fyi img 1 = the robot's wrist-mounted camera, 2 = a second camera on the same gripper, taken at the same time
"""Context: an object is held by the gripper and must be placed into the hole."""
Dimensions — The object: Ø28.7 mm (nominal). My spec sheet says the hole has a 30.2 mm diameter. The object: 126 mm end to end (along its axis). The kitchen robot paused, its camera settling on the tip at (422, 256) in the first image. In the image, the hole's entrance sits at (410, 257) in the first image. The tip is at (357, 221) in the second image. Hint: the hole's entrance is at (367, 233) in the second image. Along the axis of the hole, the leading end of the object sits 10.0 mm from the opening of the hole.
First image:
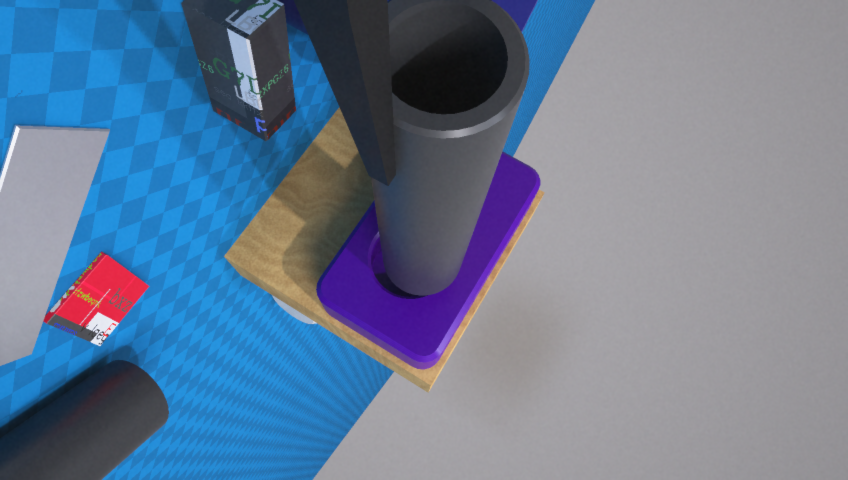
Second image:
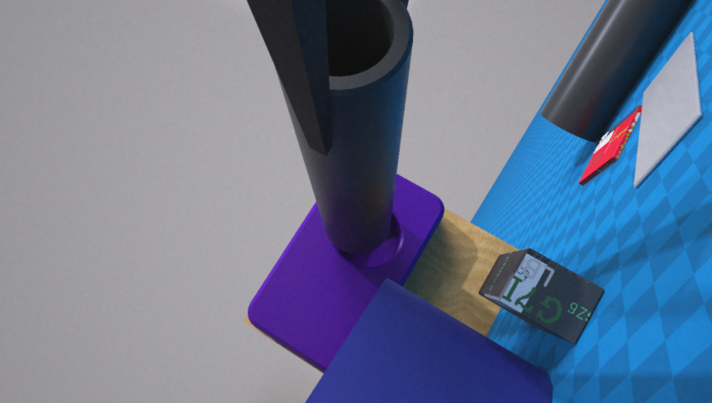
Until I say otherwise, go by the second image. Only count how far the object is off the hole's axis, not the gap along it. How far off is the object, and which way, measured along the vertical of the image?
3.0 mm toward the top
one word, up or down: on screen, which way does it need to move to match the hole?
down
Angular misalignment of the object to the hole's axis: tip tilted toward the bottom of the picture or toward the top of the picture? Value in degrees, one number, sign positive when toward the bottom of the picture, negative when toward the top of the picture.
+3
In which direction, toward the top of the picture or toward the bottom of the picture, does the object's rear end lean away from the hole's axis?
Up
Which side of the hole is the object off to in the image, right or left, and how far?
Left, 4.3 mm
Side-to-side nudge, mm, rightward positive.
4.3 mm
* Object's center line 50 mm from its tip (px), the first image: (427, 211)
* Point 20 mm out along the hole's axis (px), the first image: (410, 239)
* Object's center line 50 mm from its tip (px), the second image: (353, 177)
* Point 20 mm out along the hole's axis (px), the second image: (367, 222)
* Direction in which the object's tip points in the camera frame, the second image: [0.03, 0.34, 0.94]
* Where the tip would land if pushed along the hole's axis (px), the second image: (358, 227)
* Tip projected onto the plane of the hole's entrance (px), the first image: (421, 265)
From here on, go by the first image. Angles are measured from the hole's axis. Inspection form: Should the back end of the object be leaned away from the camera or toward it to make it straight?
The back end should be leaned 3° away from the camera.
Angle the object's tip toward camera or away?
toward
